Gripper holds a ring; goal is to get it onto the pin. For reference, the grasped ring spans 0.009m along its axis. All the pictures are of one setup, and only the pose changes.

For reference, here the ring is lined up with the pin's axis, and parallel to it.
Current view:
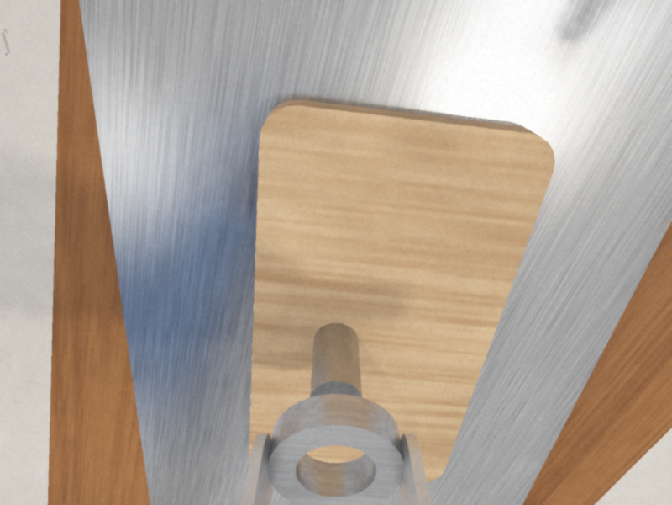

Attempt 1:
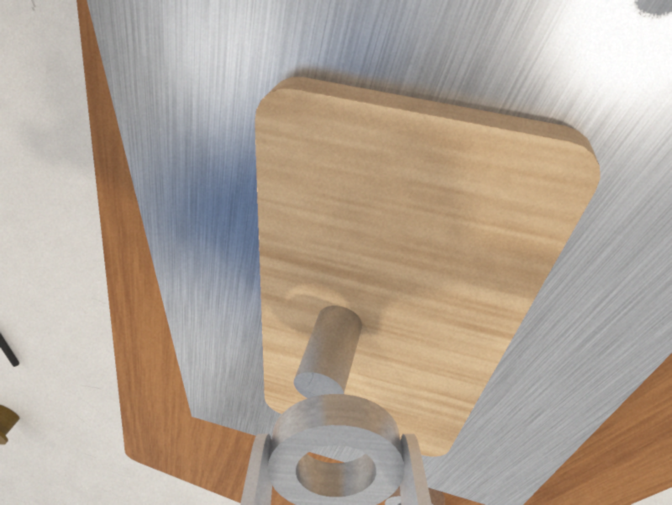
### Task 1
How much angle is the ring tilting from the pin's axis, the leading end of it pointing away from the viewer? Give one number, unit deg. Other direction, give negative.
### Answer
13.9
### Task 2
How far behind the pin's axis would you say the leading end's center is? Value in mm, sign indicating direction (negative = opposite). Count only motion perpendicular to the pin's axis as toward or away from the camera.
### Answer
-2.5
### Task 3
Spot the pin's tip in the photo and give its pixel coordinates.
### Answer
[318, 388]
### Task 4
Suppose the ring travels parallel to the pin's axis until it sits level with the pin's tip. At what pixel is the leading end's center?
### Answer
[348, 392]
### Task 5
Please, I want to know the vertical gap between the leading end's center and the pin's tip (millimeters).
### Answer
12.6 mm

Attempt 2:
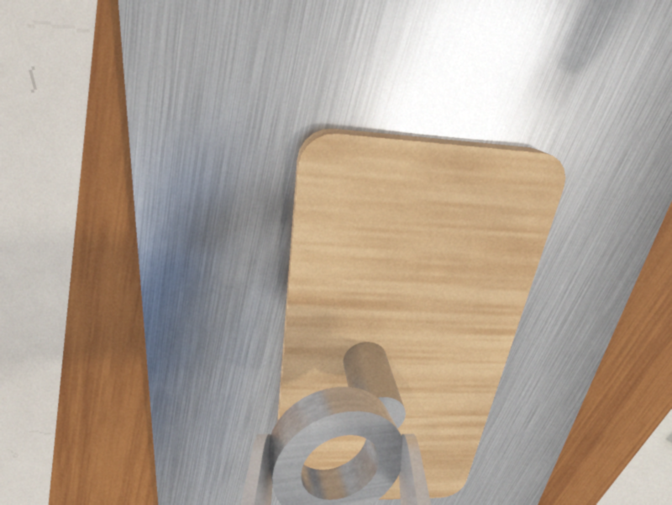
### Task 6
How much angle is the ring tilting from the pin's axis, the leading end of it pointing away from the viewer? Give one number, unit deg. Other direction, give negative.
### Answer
3.2
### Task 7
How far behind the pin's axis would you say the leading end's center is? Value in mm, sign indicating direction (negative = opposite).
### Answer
-6.8
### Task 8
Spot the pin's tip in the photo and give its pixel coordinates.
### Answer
[380, 417]
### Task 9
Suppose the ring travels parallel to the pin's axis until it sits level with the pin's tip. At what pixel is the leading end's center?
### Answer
[327, 408]
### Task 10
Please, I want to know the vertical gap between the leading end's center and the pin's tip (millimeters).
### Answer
10.0 mm

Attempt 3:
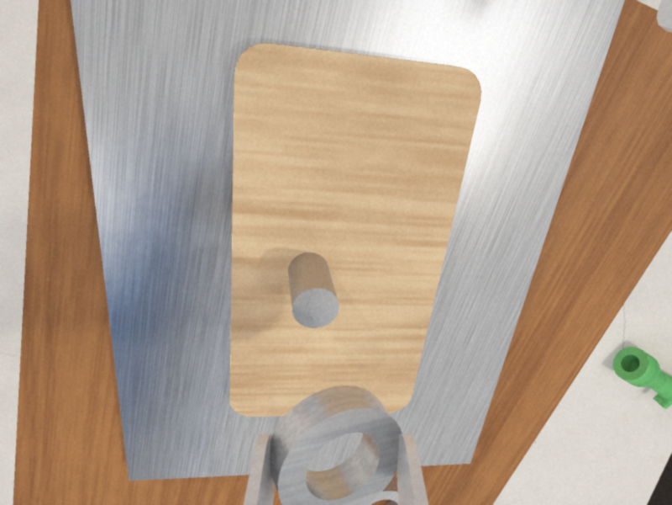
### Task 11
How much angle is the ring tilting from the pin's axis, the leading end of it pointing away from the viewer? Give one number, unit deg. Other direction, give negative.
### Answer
3.6
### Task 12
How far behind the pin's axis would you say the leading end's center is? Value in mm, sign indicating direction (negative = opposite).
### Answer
14.5
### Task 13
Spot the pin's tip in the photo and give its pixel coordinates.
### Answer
[315, 308]
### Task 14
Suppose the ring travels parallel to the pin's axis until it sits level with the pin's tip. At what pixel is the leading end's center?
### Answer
[314, 350]
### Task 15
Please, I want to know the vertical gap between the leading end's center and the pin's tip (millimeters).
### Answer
33.8 mm

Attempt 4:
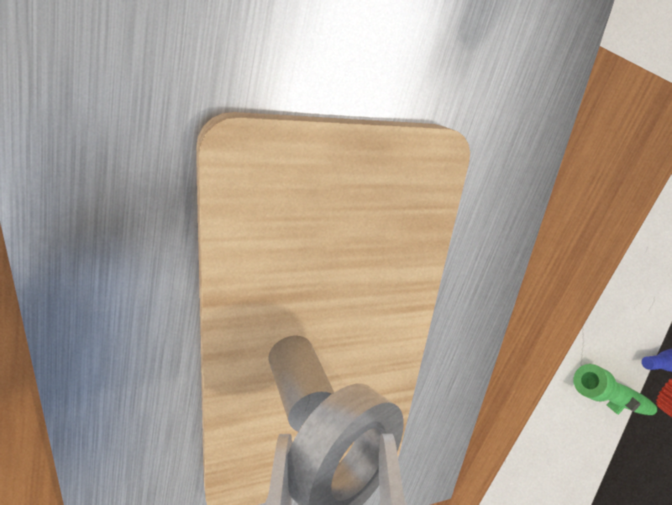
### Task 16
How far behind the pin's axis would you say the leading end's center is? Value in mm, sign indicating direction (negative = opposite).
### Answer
-0.4
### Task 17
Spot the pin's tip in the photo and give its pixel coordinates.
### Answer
[314, 412]
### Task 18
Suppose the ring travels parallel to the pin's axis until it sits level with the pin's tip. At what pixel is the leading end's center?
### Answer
[320, 408]
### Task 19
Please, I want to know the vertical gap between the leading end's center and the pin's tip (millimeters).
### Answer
10.4 mm

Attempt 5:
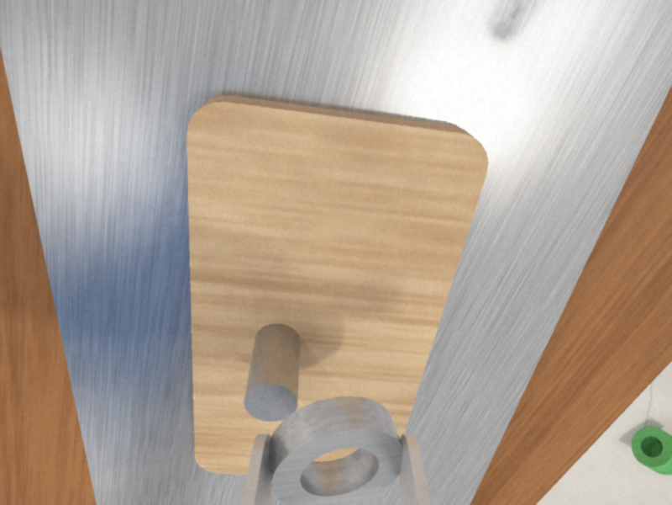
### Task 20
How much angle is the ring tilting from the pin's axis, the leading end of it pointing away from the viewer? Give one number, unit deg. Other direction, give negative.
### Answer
-3.0
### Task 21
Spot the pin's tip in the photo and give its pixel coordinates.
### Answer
[270, 403]
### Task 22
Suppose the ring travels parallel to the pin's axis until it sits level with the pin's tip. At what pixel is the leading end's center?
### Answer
[331, 402]
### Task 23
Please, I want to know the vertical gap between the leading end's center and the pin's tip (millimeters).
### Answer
10.6 mm

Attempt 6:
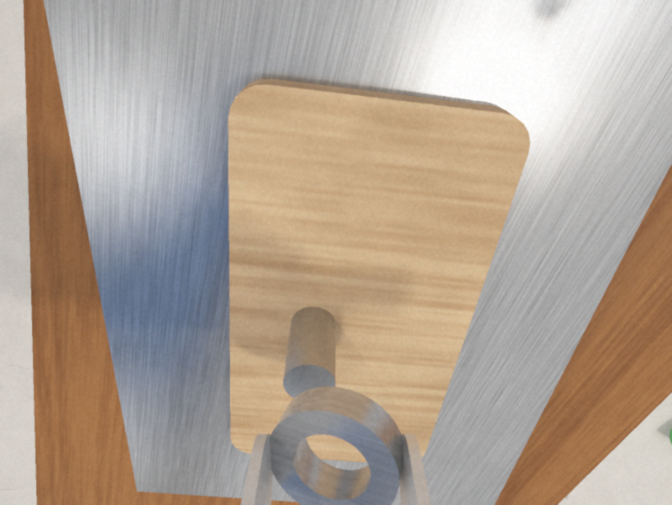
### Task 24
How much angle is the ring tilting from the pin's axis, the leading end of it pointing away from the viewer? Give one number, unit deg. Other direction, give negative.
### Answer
10.2
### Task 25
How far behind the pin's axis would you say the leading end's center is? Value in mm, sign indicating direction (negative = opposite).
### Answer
3.4
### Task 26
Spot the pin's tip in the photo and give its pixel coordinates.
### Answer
[309, 384]
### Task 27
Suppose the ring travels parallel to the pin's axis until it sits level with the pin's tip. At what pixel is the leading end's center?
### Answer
[340, 394]
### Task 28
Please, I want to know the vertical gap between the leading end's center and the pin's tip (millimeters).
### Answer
13.7 mm

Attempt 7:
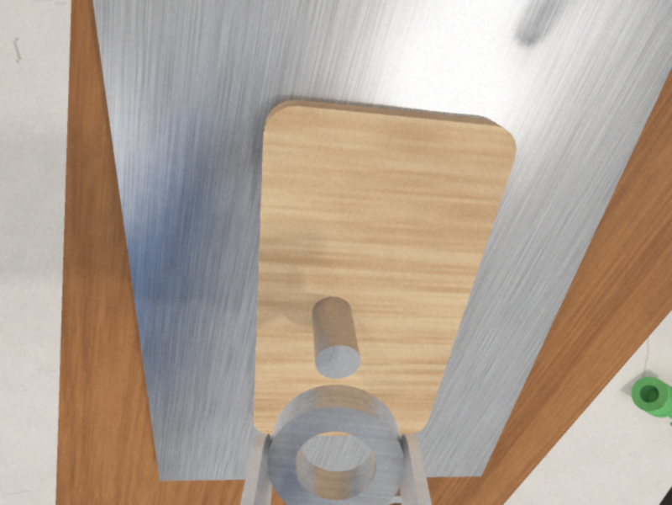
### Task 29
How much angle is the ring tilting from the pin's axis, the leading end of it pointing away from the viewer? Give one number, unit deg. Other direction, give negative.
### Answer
16.5
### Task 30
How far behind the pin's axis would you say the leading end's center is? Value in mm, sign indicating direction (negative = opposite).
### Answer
-4.7
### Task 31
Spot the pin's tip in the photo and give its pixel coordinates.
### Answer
[338, 362]
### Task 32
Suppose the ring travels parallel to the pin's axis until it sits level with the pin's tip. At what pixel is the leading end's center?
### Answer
[327, 352]
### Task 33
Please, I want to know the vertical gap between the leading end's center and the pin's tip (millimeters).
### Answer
29.4 mm
